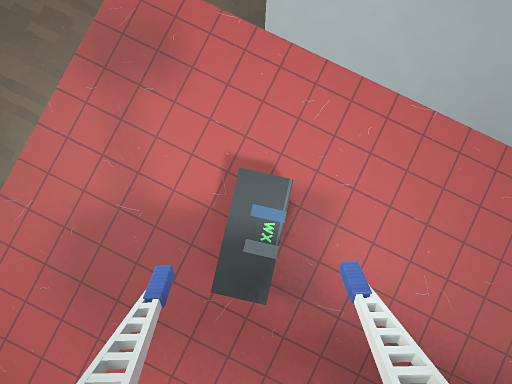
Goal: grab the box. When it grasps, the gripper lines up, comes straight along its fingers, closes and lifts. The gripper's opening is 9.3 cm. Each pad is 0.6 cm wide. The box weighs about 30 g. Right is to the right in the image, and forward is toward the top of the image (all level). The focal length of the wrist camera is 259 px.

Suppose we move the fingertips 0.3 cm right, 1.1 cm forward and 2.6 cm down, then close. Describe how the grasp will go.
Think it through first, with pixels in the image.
Open fingertips: (190, 243) and (330, 240)
Their height above the table: 4.5 cm
Way in: clear.
Between the pads: nothing. They close 1.1 cm short of it.
Answer: The fingers miss it, and close on air.

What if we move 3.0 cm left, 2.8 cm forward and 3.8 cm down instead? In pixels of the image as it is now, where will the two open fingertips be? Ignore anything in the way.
(149, 216) and (280, 214)

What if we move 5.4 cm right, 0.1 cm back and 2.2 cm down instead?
(267, 262) and (411, 259)

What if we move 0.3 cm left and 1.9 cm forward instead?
(170, 236) and (334, 232)

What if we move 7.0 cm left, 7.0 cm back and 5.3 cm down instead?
(100, 347) and (224, 344)
